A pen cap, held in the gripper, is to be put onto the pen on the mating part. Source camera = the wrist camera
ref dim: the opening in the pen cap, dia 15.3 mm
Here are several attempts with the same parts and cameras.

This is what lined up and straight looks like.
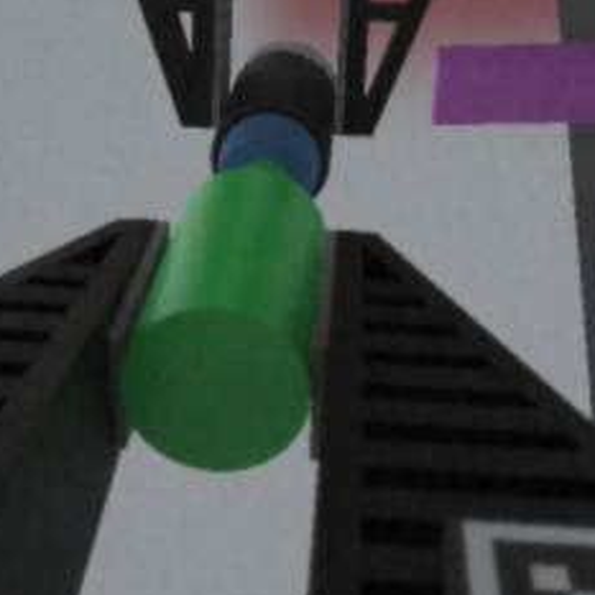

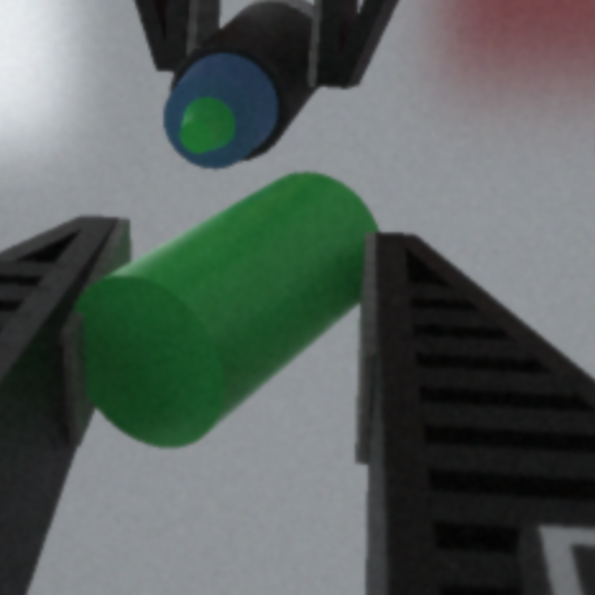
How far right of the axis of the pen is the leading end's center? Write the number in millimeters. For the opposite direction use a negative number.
17.1
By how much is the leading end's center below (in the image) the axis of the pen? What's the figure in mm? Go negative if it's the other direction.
9.6
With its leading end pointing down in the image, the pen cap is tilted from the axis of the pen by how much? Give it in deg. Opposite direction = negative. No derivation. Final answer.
2
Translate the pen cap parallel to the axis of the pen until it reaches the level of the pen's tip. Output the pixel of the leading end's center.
(329, 217)
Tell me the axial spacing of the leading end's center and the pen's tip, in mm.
8.0

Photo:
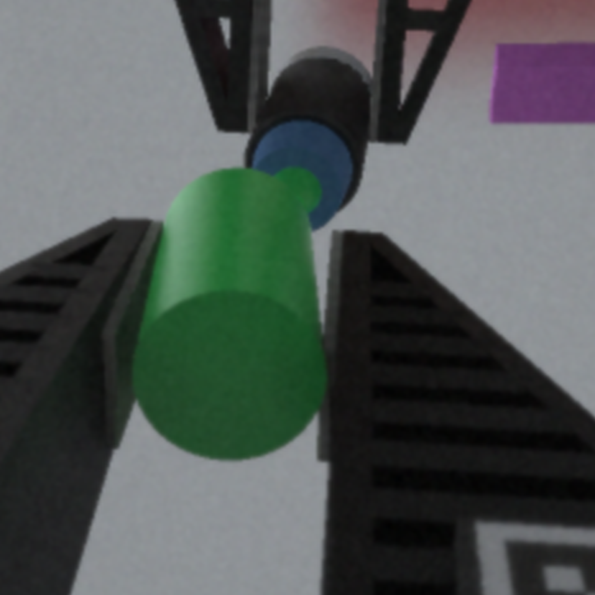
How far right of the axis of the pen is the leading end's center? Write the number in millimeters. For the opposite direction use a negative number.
-5.0
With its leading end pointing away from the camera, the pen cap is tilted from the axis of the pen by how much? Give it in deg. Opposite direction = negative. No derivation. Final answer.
5
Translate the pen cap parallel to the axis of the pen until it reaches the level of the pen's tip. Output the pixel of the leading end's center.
(252, 198)
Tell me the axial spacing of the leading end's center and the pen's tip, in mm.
12.1

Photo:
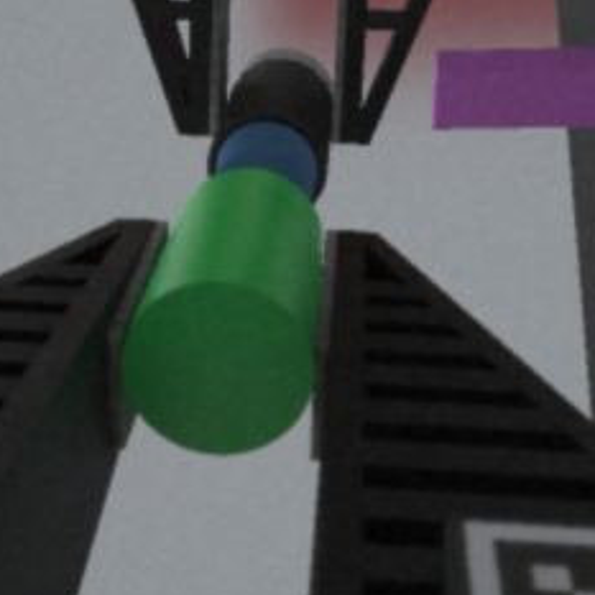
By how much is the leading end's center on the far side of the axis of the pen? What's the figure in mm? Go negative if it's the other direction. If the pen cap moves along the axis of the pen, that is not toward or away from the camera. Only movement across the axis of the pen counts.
-0.4
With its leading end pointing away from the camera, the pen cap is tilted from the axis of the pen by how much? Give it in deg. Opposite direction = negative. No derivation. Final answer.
4
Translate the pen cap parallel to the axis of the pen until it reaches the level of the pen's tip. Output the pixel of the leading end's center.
(257, 206)
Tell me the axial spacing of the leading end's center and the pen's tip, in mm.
10.1

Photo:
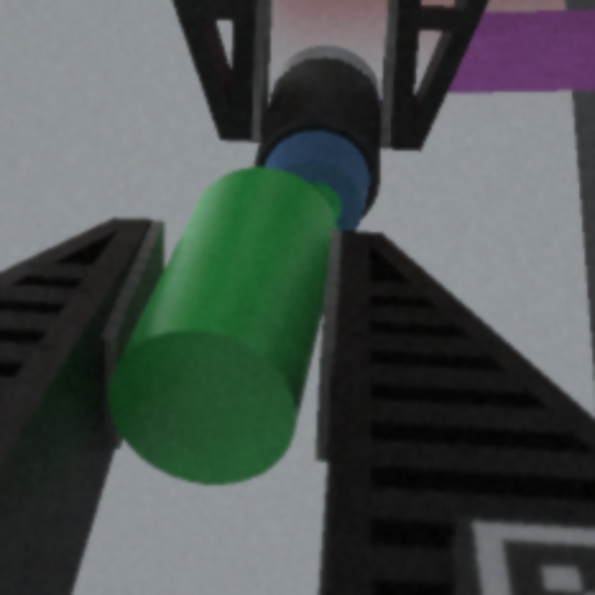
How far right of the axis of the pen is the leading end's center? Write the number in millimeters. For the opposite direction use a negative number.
-5.3
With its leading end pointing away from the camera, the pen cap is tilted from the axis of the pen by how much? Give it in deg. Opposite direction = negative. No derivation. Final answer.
-3
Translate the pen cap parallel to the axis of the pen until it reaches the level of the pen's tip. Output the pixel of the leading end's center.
(266, 224)
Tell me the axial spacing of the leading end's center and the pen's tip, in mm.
2.5

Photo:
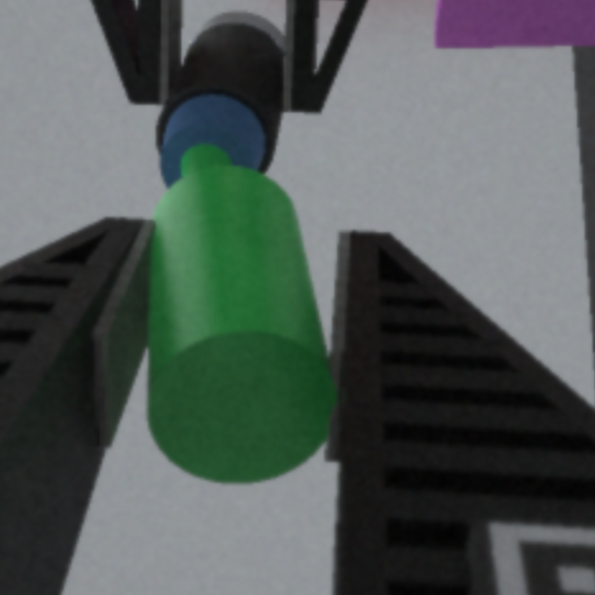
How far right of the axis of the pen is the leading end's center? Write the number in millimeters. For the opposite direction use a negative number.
4.5
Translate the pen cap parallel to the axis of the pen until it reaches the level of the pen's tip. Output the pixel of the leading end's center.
(236, 188)
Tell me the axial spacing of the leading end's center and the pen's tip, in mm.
12.0

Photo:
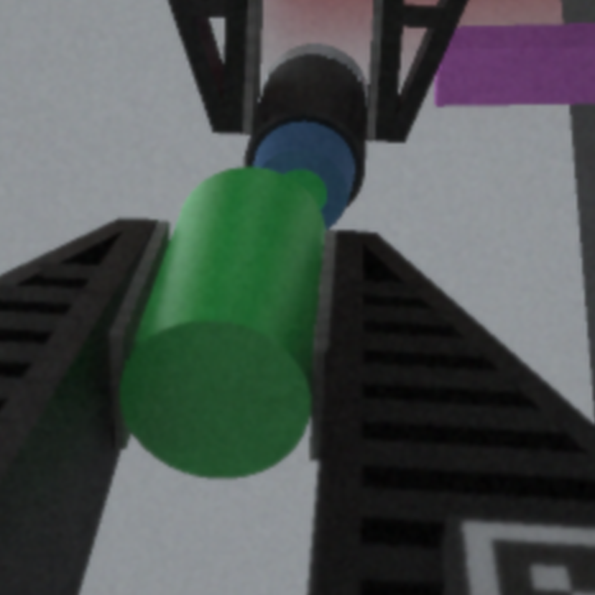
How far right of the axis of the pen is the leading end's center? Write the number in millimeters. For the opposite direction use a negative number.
-5.1
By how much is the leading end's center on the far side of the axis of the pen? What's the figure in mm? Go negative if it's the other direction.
-0.4
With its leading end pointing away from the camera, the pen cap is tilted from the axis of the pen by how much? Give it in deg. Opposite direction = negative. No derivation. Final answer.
-1
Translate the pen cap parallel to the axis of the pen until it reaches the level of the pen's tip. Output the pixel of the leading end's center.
(259, 202)
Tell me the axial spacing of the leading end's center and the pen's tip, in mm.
9.7

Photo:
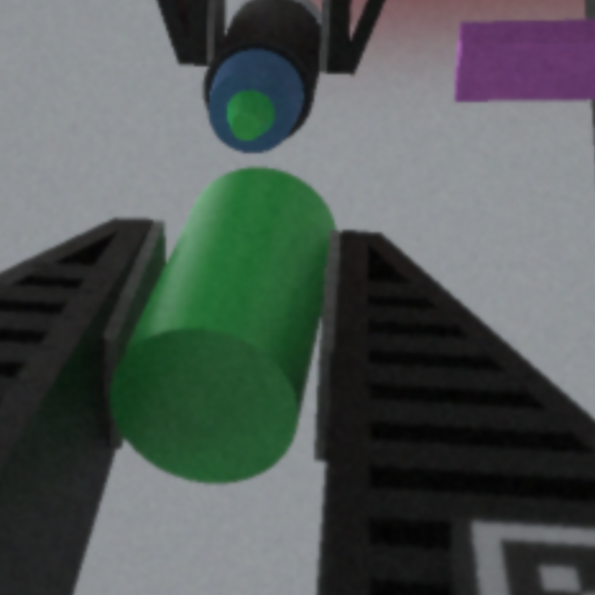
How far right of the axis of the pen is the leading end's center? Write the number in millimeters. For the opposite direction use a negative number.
6.3
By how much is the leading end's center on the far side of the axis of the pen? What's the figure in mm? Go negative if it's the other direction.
1.4
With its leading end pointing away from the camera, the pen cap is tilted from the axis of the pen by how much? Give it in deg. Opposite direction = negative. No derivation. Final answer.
-3
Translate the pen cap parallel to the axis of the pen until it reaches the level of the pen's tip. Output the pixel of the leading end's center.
(285, 148)
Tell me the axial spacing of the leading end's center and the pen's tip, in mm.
28.5
